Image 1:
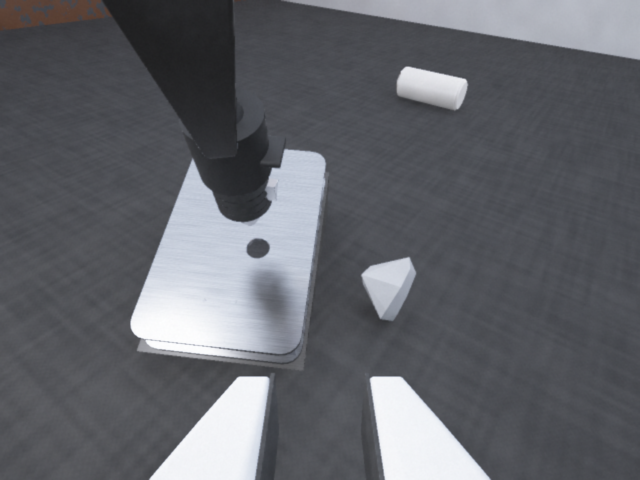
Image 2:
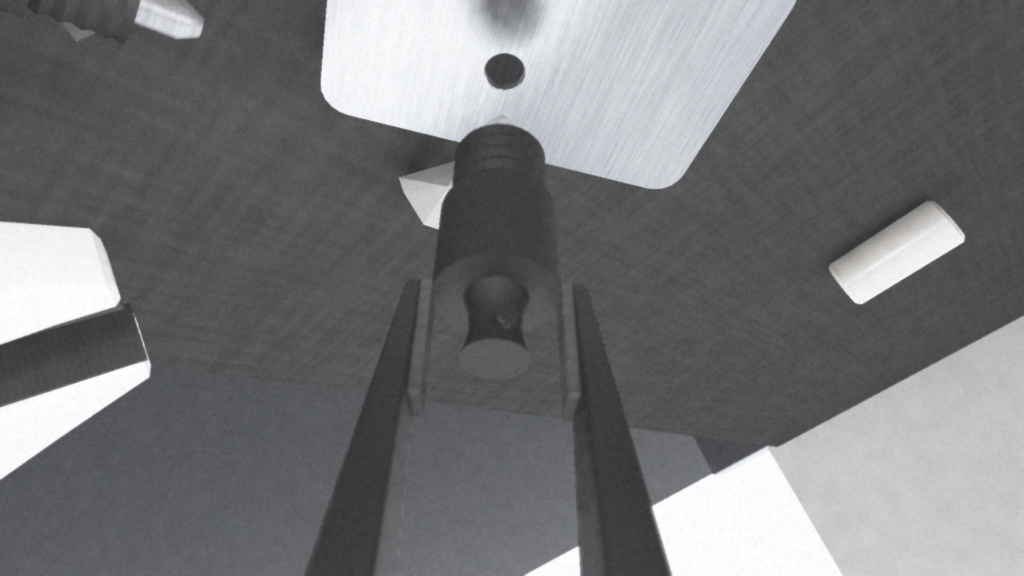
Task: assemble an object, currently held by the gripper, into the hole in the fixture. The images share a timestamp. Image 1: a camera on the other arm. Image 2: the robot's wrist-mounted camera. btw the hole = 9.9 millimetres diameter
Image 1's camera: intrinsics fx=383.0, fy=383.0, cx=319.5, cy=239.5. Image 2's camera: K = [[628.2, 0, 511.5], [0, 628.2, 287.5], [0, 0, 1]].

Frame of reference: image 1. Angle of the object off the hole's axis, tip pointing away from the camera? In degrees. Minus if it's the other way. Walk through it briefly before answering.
If it were straight, the object would be seen about 35° from end-on
It's seen about 35° from end-on
Its back end leans 35 - 35 = 0°
Final answer: 0

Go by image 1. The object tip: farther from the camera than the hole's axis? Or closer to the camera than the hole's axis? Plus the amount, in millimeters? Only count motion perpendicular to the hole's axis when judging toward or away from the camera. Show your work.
Image 1: tip at (250, 220), hole at (257, 247)
Image 2: tip at (501, 124), hole at (504, 72)
Let g be the gap along the axis, d the offset away from image 1's camera, and s the offset to the right in image 1
s ≈ -0.1 mm
In image 1 it looks 10.6 mm out along the axis: 0.52 g + 0.86 d = 10.6
In image 2 it looks -0.6 mm across the axis (right is positive): 0.99 d + 0.14 s = -0.6
Solving: g = 21.4 mm, d = -0.6 mm
Final answer: Closer, 0.6 mm

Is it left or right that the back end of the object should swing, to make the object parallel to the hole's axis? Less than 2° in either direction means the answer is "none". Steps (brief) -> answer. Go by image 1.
Tip at (250, 220)
30 mm back along its center line: (236, 166)
If it were straight, that would be at (236, 166)
The difference has a component of 0.4 px left
At about 3.27 px/mm, that's 0.4 / 3.27 = 0.1 mm
Its back end leans asin(0.1 / 30) = 0° that way
Final answer: none
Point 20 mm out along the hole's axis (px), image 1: (251, 221)
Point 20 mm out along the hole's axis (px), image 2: (503, 120)
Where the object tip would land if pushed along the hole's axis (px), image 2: (502, 72)
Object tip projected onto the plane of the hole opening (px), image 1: (257, 249)

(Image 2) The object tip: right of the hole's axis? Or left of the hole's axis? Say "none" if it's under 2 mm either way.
none
